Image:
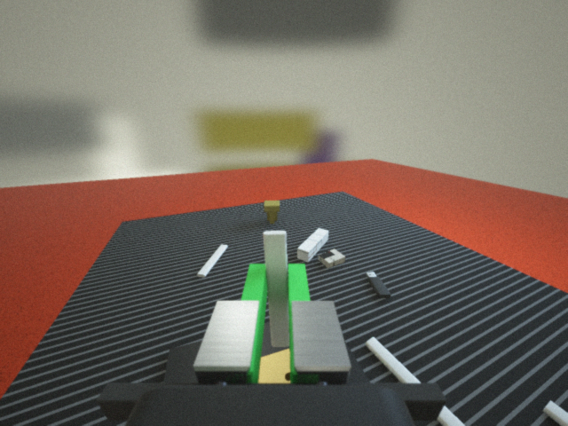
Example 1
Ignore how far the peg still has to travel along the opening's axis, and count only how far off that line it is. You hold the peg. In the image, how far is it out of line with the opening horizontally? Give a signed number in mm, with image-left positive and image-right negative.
+9.6 mm
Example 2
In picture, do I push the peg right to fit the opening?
Yes
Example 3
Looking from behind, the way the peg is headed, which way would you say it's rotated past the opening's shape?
Clockwise.
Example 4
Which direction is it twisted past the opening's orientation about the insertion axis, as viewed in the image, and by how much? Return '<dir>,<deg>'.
clockwise,18
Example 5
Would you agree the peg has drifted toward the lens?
Yes
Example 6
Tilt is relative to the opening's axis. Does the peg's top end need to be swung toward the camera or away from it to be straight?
The top end needs to be swung toward the camera.
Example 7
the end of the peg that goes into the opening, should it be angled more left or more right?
left
